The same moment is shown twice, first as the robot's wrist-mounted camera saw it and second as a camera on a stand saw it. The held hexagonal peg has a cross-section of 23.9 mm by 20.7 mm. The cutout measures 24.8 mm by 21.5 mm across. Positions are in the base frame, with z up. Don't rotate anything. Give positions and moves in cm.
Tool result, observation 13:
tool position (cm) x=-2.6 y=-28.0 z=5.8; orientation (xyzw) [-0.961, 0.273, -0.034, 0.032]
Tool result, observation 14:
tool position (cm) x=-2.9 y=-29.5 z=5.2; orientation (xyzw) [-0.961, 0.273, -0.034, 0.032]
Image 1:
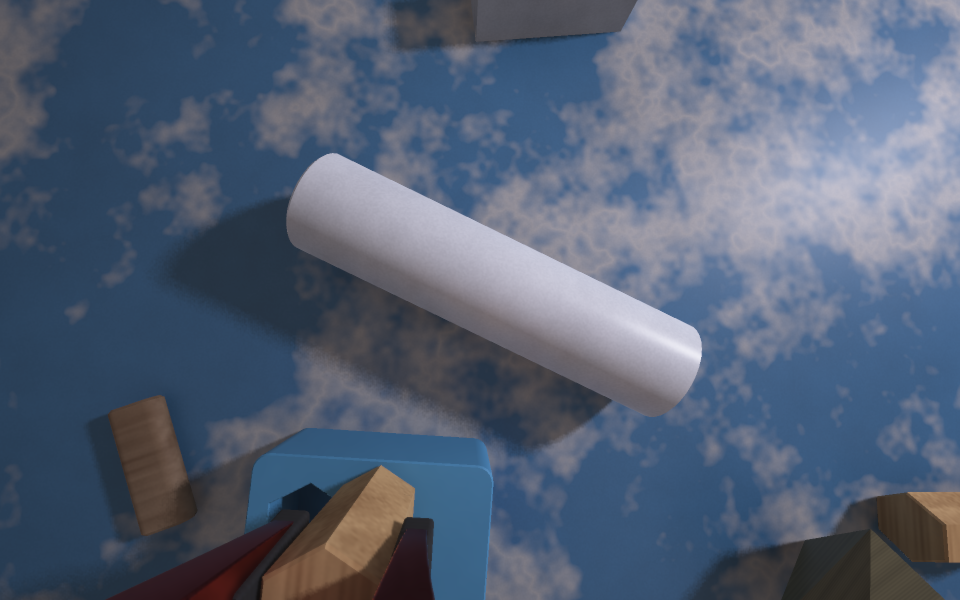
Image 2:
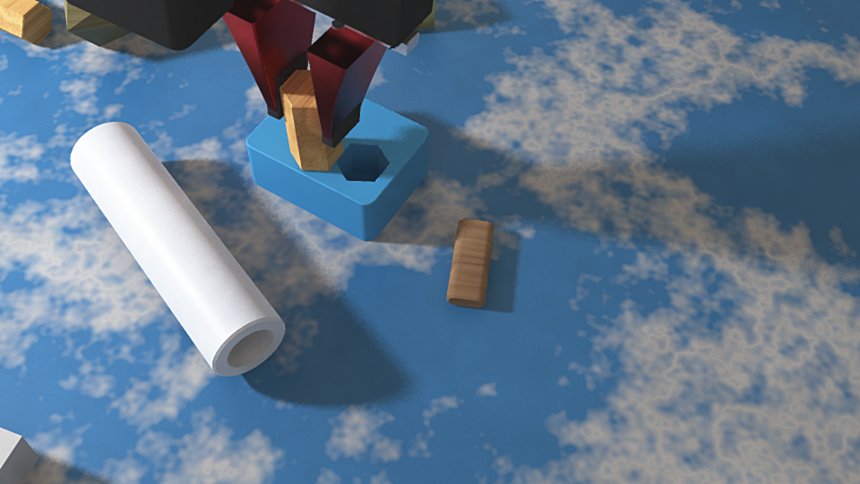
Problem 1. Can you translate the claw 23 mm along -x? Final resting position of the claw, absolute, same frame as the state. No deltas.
x=-5.2 y=-29.5 z=5.2

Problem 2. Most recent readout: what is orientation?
[-0.961, 0.273, -0.034, 0.032]
